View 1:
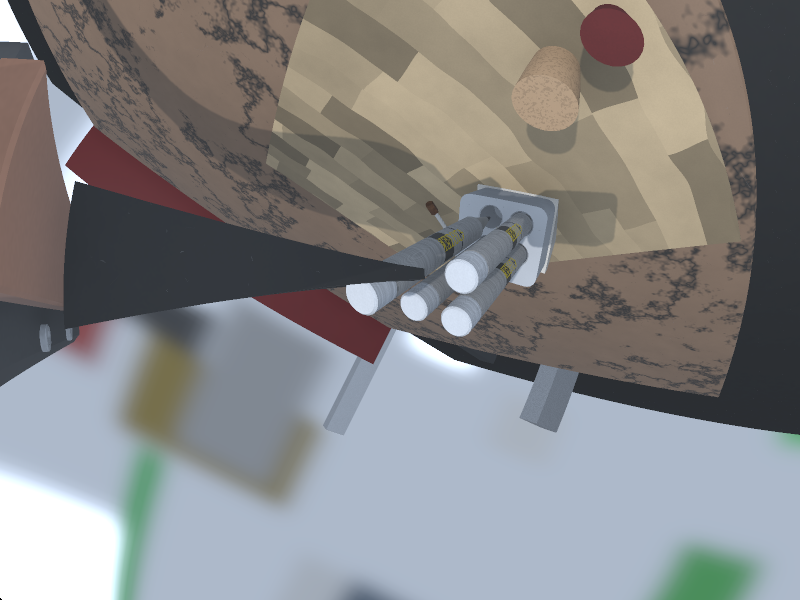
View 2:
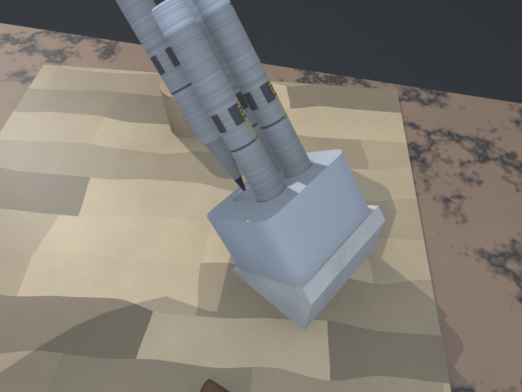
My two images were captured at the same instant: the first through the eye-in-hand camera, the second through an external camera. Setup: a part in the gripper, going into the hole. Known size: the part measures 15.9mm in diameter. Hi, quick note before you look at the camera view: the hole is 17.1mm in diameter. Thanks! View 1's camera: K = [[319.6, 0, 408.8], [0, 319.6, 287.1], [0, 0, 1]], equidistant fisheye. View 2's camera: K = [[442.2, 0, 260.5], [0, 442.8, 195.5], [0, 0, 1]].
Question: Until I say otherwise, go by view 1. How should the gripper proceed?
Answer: It's lined up and straight, so push it straight in.
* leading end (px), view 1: x=489, y=217
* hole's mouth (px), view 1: x=490, y=217
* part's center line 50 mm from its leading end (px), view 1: x=461, y=234
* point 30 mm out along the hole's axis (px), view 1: x=475, y=226
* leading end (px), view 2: x=244, y=190
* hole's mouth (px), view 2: x=246, y=192
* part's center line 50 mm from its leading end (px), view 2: x=200, y=113
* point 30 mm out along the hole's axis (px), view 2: x=220, y=147
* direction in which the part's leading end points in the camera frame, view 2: [0.46, 0.82, 0.35]
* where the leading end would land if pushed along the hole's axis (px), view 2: x=245, y=192
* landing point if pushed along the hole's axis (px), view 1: x=490, y=217
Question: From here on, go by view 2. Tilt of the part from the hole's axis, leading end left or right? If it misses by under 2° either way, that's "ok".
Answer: ok
